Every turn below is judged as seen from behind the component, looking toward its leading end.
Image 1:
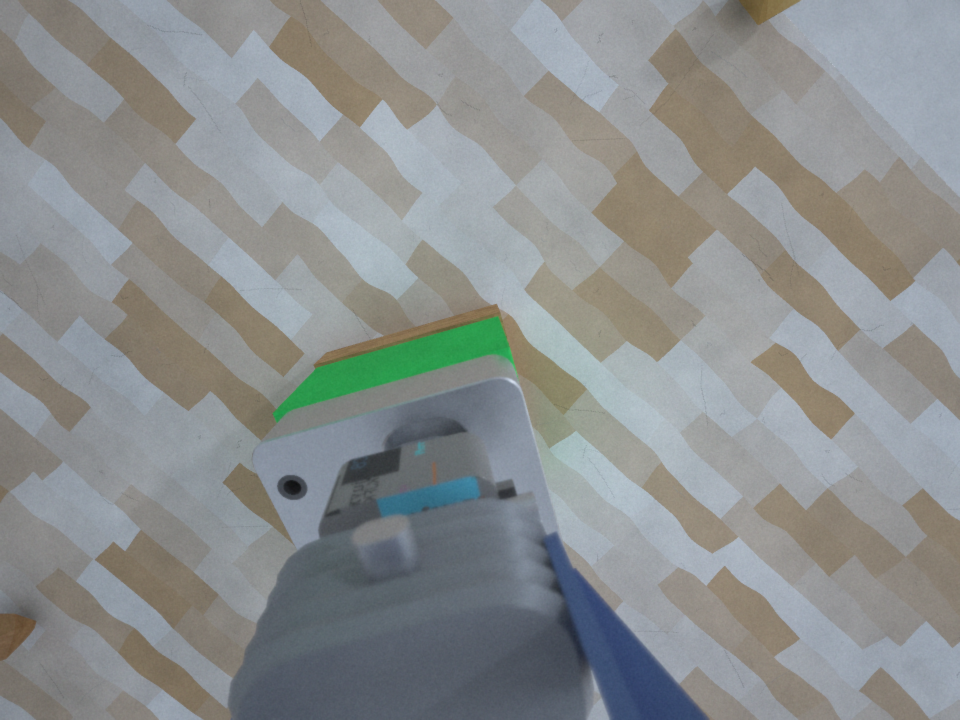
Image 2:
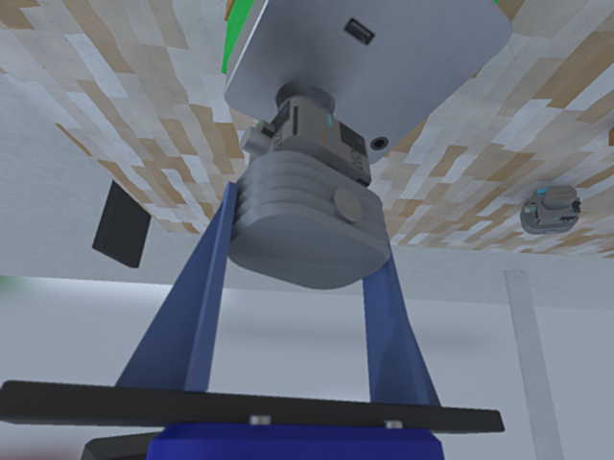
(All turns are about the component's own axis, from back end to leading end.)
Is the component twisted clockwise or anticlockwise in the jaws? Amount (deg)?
11.3° clockwise
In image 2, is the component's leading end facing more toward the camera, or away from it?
Away
